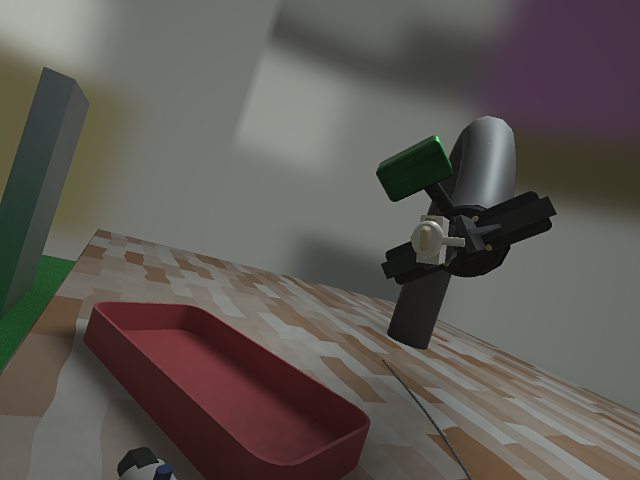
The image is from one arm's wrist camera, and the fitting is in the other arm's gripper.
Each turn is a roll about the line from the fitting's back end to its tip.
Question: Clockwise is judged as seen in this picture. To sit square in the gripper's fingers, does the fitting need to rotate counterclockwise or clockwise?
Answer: counterclockwise
